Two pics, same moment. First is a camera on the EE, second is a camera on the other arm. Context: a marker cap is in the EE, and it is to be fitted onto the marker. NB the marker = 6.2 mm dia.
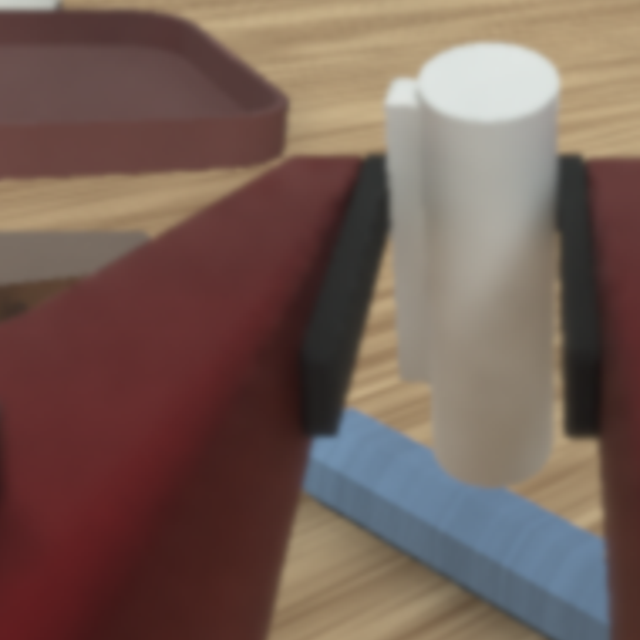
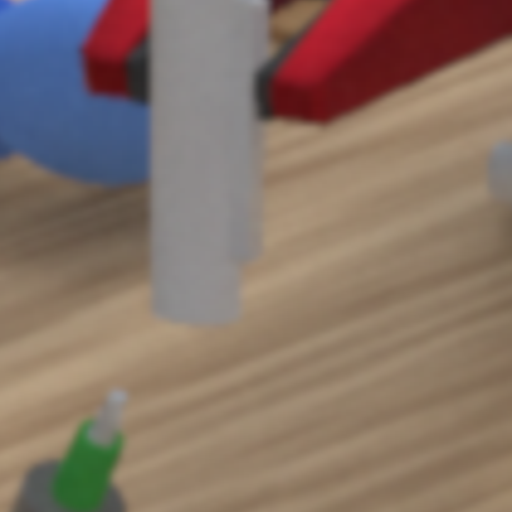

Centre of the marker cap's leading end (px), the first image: (492,444)
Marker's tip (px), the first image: (612,549)
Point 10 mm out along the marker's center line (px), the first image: (557,453)
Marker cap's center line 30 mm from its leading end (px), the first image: (489,141)
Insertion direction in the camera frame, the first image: [0.46, 0.86, 0.20]
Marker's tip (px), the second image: (119,395)
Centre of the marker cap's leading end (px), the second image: (196,316)
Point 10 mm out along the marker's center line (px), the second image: (146,332)
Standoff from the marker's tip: 14 mm
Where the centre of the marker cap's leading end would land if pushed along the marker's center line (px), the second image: (155,405)
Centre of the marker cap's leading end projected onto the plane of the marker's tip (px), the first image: (572,581)

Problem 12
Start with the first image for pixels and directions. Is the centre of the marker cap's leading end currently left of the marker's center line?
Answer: Yes

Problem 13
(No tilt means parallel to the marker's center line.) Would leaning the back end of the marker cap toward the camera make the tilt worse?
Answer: Yes

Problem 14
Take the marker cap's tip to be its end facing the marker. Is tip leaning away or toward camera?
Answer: away

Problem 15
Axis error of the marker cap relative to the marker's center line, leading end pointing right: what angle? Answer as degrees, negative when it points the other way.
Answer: -21

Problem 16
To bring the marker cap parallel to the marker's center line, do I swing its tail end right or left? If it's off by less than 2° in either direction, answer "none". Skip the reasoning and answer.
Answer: Left

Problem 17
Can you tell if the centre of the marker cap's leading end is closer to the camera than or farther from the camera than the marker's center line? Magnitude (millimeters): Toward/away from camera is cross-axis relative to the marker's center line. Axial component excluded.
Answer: Closer, 1 mm
